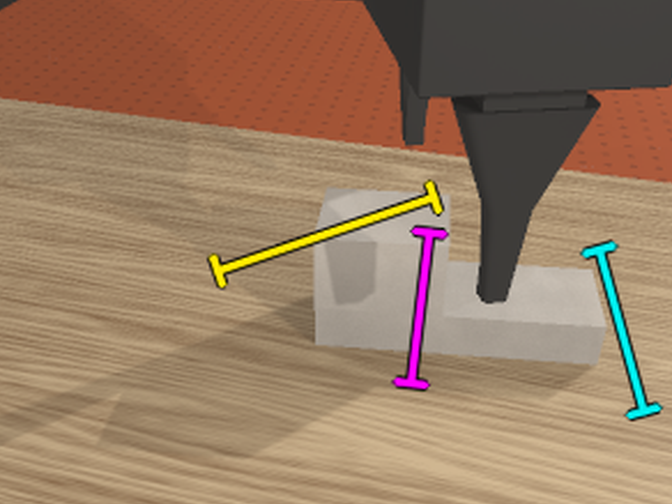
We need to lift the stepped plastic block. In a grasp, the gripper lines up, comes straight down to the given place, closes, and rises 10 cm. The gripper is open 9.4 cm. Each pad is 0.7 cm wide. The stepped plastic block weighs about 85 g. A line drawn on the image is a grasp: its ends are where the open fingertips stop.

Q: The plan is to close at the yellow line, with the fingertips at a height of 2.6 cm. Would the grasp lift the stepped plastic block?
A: No.
